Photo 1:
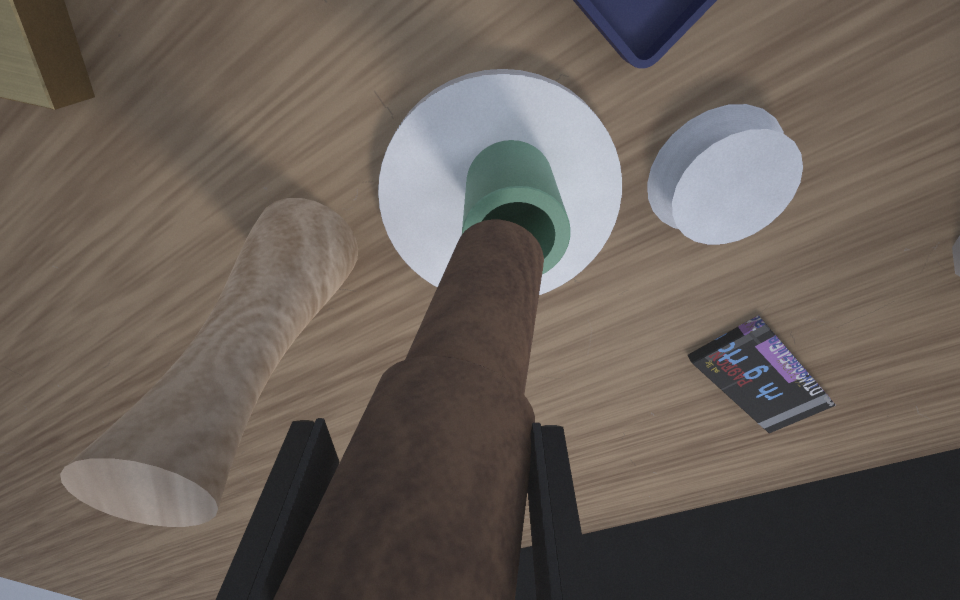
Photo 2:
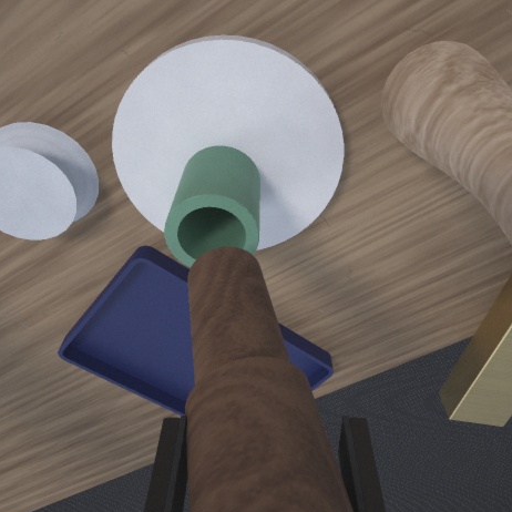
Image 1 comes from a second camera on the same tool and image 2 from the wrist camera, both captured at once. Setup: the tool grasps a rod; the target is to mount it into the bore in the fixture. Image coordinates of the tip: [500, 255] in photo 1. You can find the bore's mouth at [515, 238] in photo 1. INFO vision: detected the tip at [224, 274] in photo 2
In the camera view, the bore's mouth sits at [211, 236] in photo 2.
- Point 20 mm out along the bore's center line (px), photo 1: [520, 274]
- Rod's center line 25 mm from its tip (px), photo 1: [482, 314]
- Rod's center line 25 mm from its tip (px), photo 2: [234, 325]
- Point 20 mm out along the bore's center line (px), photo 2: [205, 270]
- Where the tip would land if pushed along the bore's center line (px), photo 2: [227, 245]
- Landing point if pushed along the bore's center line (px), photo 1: [498, 226]
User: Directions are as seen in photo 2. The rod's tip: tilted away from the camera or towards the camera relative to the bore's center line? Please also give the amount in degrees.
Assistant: 5 degrees away
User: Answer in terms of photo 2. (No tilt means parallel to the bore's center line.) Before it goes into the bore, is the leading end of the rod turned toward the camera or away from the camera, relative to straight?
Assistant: away
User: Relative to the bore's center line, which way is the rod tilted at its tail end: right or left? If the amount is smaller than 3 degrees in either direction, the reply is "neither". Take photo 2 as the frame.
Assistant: Right
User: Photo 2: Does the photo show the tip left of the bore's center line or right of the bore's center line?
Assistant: Right
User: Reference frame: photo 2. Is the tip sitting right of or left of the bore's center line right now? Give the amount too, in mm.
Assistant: 6.4 mm right
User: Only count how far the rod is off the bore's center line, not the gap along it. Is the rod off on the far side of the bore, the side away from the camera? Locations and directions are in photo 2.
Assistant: Yes
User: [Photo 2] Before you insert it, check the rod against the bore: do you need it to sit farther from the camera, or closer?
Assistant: Closer
